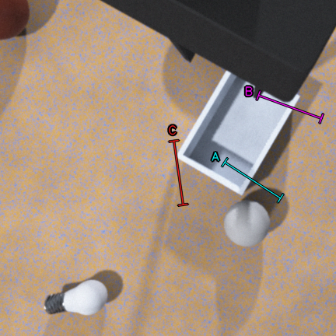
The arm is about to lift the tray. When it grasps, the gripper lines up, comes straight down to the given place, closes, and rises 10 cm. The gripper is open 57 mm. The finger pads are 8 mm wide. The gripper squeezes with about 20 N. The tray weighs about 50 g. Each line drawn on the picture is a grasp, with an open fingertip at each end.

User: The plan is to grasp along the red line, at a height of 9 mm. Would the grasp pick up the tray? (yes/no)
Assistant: no
